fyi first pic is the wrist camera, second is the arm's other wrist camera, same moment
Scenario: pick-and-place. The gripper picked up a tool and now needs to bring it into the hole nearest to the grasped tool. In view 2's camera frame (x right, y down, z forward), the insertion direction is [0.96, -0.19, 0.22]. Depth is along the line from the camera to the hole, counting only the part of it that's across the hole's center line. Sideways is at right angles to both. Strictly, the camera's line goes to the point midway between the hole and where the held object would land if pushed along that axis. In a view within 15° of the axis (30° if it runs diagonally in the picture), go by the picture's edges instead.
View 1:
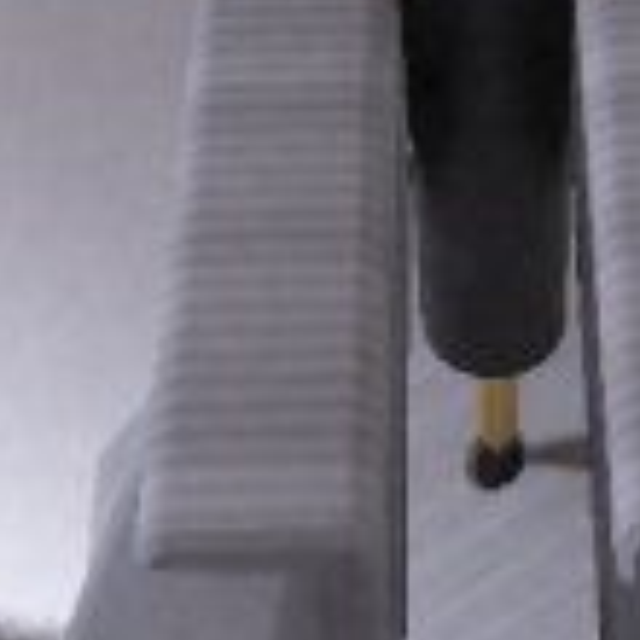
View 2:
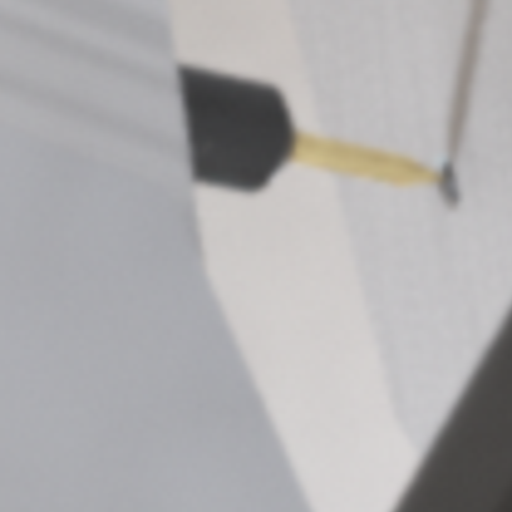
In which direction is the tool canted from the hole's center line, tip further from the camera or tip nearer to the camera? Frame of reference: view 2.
further
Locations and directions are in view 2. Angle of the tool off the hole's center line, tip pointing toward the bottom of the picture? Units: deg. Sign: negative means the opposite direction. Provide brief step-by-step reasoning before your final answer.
Tip at (443, 179)
10 mm back along its center line: (321, 152)
If it were straight, that would be at (305, 211)
The difference has a component of 53.6 px toward the top of the picture
At about 15.14 px/mm, that's 53.6 / 15.14 = 3.5 mm
Its back end leans asin(3.5 / 10) = 20° that way, so its tip points toward the bottom of the picture
So: 20
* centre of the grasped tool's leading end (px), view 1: (497, 454)
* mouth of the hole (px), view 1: (495, 458)
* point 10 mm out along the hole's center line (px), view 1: (405, 383)
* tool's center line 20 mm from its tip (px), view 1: (492, 263)
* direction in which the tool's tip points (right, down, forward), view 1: [0.01, 0.56, 0.83]
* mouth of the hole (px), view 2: (446, 182)
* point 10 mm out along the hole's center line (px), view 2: (309, 214)
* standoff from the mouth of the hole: 0.2 mm
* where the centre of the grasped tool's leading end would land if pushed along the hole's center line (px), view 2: (446, 178)
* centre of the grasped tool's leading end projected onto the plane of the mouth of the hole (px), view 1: (499, 456)
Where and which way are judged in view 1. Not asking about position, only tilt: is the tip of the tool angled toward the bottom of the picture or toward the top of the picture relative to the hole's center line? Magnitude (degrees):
20° down
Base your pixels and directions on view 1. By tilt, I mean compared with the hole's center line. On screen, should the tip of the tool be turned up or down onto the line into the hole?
up
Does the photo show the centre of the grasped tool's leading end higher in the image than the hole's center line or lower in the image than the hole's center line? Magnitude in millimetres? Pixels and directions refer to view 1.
0.3 mm higher
